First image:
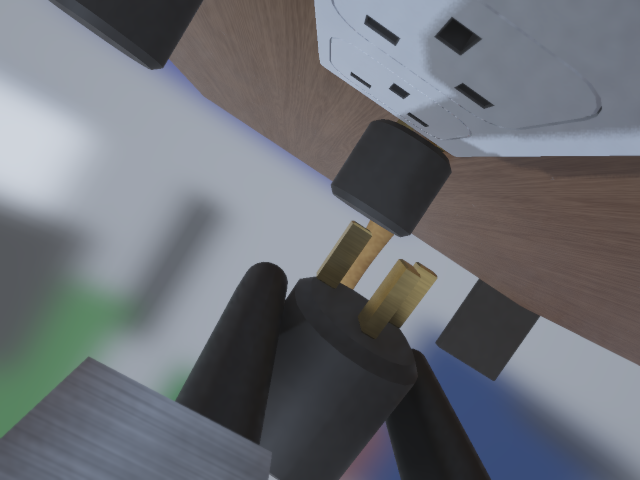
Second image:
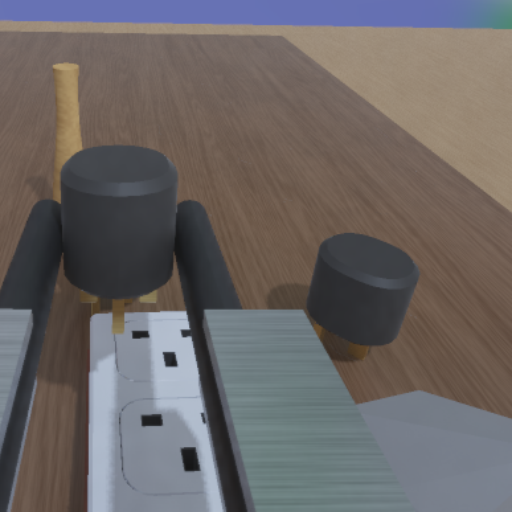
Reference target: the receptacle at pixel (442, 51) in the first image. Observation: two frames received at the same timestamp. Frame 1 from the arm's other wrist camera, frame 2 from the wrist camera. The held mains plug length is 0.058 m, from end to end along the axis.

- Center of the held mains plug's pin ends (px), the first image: [403, 257]
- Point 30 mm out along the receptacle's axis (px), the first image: [344, 198]
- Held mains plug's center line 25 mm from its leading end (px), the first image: [348, 334]
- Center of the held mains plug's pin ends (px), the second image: [118, 314]
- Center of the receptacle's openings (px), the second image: [186, 440]
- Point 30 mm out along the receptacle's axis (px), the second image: [191, 371]
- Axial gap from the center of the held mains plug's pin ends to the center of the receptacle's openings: 35.7 mm
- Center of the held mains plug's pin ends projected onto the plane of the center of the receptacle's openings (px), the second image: [117, 392]
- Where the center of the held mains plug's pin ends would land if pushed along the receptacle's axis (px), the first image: [492, 134]
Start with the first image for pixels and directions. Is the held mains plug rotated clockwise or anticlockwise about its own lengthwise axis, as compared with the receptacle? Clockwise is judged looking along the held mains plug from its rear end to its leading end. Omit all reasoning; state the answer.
Clockwise
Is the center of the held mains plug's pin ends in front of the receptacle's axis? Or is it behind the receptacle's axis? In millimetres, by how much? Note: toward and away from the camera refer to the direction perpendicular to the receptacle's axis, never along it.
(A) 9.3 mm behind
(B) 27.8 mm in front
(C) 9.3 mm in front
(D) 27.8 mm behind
D
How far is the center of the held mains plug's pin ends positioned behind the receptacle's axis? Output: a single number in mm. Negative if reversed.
27.8
